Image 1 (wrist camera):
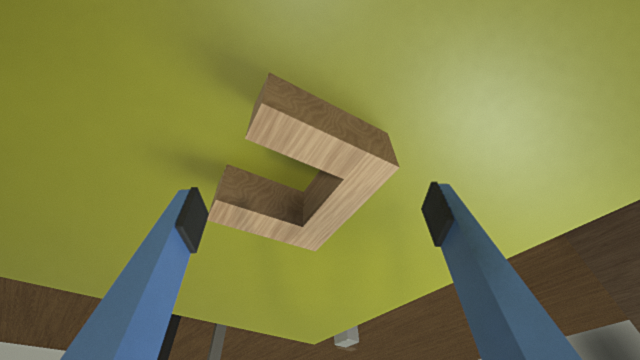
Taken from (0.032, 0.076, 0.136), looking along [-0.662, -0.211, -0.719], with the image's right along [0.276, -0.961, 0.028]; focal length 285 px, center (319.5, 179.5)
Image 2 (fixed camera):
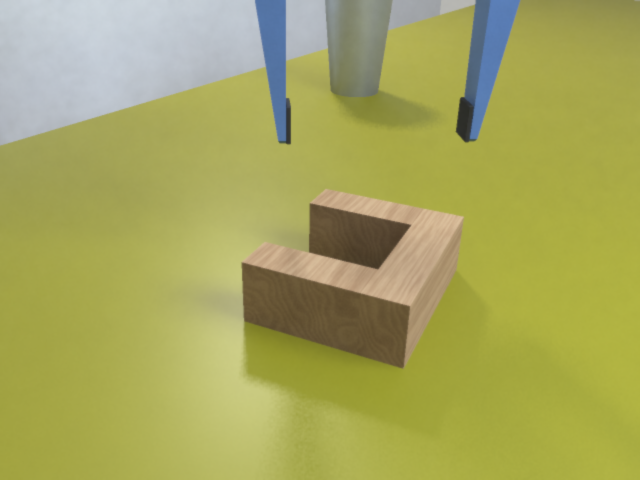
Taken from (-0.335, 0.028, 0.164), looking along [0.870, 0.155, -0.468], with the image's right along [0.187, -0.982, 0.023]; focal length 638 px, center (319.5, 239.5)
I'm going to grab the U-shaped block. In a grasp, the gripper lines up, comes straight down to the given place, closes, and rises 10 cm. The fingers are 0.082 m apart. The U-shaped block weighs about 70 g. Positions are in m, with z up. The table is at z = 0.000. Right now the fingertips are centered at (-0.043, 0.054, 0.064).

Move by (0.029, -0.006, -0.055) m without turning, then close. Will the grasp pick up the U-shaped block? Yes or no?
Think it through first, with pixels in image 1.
Open fingertips: (251, 67) and (434, 64)
Their height above the table: 0.009 m
Way in: clear.
The fingers overlap it by 0.021 m from their tips.
They only catch its edge, so the first finger pushes it aside.
Answer: No

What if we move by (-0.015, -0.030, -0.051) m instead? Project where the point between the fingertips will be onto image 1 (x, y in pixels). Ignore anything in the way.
(359, 157)

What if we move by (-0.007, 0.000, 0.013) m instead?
(310, 238)
